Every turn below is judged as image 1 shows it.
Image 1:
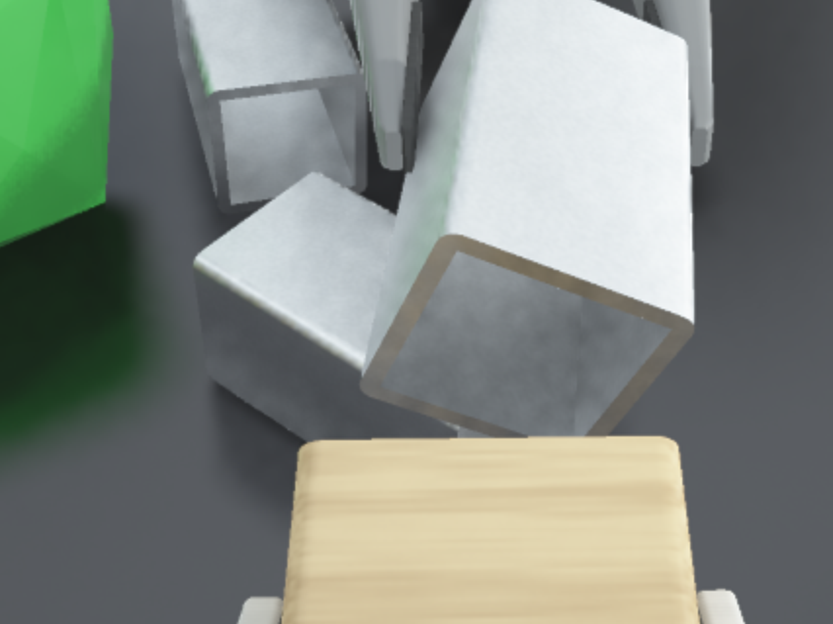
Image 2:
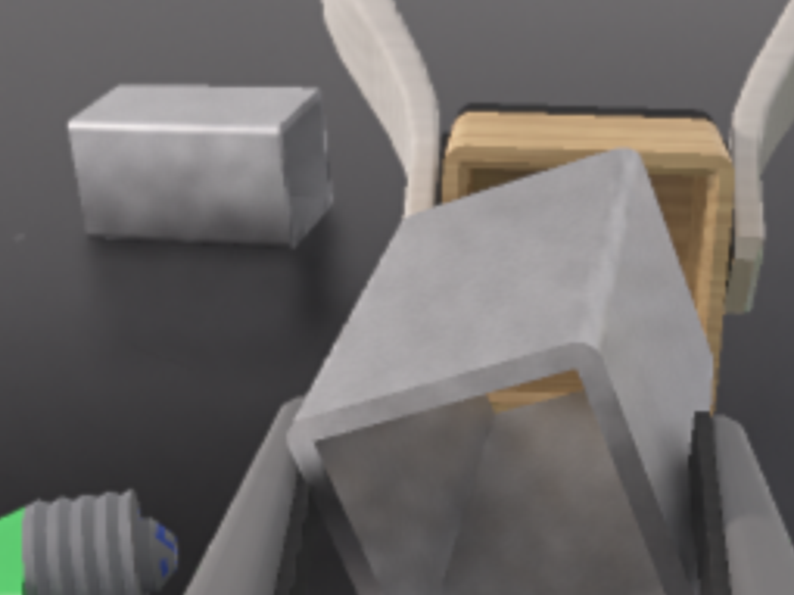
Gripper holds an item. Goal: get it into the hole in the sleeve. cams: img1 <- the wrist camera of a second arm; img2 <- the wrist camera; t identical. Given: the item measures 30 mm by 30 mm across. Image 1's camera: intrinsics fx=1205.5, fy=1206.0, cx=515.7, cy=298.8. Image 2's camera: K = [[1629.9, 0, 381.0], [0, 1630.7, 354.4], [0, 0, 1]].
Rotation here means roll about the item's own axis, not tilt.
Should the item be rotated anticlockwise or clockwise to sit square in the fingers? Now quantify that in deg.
anticlockwise, 23 deg
